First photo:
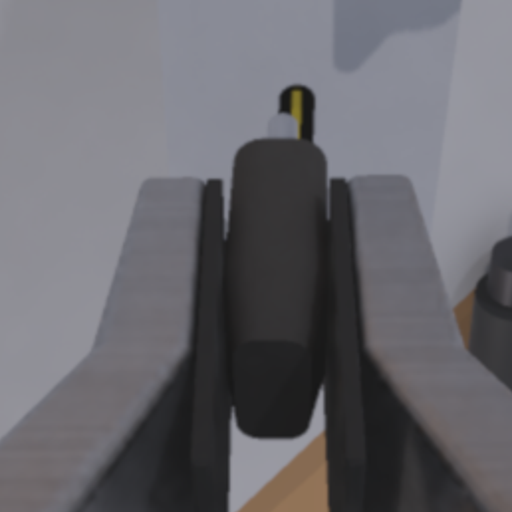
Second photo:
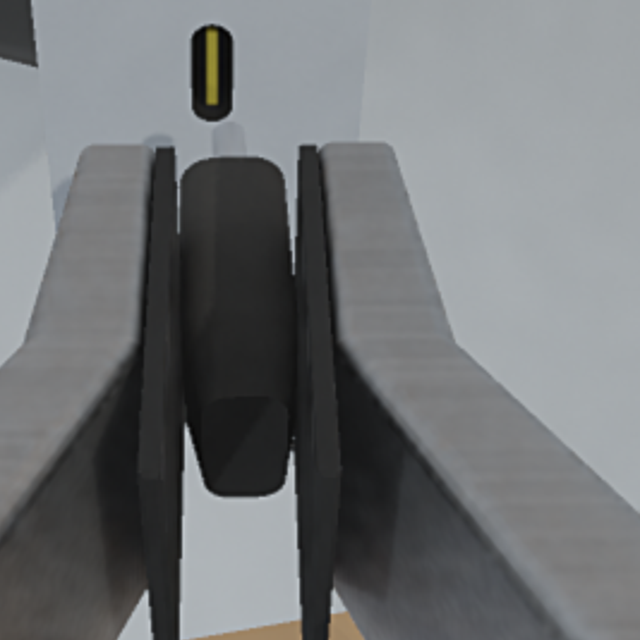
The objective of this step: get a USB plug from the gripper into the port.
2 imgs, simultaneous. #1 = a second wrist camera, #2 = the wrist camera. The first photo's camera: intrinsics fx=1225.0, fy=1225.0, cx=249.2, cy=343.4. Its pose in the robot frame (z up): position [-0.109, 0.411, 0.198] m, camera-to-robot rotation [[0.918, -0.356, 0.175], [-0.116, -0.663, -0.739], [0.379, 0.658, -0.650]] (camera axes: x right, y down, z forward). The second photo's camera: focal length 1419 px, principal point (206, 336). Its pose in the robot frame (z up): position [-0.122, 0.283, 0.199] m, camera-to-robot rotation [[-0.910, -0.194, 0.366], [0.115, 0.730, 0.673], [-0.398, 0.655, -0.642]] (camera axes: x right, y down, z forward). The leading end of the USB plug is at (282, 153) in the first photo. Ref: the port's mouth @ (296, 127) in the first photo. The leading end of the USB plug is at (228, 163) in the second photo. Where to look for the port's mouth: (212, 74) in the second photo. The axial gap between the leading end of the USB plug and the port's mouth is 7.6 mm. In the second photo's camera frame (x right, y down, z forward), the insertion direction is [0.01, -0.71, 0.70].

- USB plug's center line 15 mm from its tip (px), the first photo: (277, 271)
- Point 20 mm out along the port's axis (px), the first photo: (300, 277)
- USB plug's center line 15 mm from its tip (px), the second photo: (236, 305)
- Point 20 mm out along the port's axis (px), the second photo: (209, 247)
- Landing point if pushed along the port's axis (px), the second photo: (228, 103)
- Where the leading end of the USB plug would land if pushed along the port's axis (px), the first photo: (282, 101)
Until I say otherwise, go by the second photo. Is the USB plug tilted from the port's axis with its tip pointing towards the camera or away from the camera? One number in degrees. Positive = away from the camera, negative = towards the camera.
-1
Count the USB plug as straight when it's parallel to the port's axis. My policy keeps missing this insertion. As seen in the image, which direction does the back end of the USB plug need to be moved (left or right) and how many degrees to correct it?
Left, 2 degrees
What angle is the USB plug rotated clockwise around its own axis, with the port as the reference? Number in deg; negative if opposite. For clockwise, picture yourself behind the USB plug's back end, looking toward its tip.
-1
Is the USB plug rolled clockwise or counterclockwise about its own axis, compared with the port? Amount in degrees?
1° counterclockwise
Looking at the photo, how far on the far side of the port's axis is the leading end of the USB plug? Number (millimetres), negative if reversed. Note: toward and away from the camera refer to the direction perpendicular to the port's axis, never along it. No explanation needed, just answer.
+2.7
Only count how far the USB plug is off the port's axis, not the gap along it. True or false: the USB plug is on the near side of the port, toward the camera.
False
